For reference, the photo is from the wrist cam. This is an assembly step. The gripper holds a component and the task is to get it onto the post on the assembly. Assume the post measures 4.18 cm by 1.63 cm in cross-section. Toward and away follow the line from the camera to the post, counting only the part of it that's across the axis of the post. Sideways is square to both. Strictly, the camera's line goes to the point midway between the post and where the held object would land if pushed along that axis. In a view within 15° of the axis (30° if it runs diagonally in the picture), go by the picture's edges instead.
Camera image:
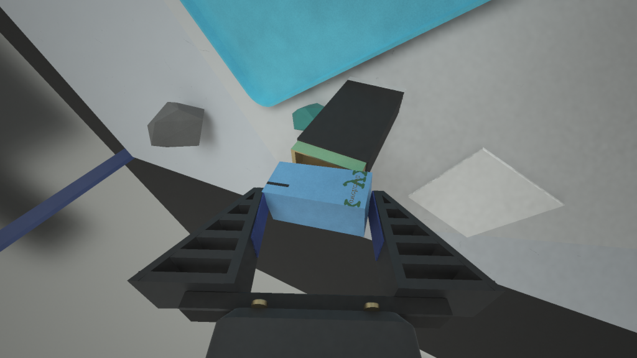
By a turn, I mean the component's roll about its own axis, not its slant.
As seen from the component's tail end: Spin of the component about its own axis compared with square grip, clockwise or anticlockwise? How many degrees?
8° anticlockwise

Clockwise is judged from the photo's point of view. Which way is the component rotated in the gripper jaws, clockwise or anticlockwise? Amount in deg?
8° anticlockwise

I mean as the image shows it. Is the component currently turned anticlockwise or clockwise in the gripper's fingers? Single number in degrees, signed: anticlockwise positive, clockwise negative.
8
